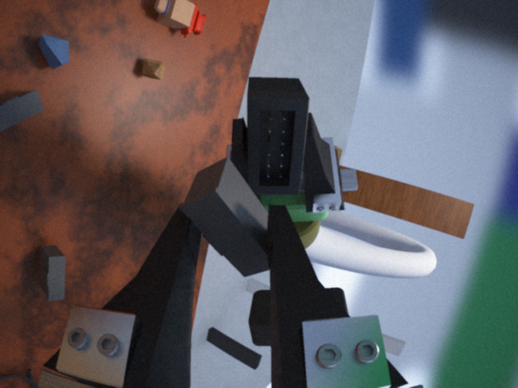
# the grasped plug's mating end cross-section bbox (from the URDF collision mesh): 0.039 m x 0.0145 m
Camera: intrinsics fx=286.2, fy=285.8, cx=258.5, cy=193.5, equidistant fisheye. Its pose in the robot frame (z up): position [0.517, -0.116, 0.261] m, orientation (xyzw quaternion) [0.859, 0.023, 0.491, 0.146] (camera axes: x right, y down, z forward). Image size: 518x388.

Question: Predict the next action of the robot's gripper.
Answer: Tilt the grasped plug's back end 4 degrees to the right, pivoting on its leading end. Turn it 31 degrees clockwise, as seen from its back end. Shift the grasped plug 0.0159 m to the right and 0.0100 m toward the viewer. Then guide it straight in.
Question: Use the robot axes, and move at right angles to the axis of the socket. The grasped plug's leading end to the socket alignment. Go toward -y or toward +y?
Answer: +y
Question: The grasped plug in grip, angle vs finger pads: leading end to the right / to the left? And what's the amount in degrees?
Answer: Right, 4 degrees
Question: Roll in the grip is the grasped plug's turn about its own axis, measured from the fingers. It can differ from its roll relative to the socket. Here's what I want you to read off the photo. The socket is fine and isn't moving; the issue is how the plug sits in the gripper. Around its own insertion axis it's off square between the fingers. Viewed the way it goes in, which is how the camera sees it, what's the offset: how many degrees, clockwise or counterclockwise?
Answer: 31 degrees counterclockwise
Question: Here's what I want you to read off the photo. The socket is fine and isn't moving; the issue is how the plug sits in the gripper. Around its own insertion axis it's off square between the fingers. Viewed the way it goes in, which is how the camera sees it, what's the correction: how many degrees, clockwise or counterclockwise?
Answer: 31 degrees clockwise
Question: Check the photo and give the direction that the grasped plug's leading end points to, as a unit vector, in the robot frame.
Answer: [0.77, 0.41, -0.48]
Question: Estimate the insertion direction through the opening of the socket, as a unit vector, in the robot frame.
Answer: [0.73, 0.41, -0.55]
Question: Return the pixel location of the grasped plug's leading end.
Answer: (239, 200)
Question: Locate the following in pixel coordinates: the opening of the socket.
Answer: (276, 151)
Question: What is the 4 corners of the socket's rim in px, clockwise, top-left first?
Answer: (260, 110), (295, 111), (289, 186), (259, 186)
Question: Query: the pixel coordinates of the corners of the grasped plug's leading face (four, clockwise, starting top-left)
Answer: (197, 171), (227, 156), (277, 226), (249, 236)
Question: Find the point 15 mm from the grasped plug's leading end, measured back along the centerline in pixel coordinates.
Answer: (234, 225)
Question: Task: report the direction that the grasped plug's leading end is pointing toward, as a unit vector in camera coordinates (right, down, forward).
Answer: [0.07, -0.60, 0.79]
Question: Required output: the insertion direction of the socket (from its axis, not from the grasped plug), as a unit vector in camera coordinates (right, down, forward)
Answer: [-0.01, -0.62, 0.79]
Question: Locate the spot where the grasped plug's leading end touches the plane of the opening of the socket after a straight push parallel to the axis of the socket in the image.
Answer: (241, 170)
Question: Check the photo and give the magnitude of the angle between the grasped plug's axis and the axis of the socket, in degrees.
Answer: 5 degrees
